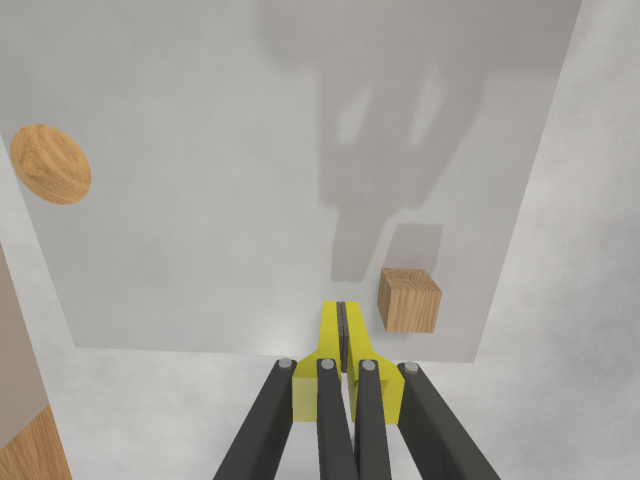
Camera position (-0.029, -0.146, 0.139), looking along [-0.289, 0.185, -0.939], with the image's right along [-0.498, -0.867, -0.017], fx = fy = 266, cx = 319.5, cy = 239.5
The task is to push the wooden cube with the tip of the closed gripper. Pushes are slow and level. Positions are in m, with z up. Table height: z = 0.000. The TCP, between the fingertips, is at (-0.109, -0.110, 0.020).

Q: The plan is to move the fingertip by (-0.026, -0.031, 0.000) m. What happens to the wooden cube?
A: It slides, and turns counterclockwise by about 35° (seen from above).

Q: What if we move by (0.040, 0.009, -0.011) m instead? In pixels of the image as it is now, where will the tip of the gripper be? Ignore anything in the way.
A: (287, 256)
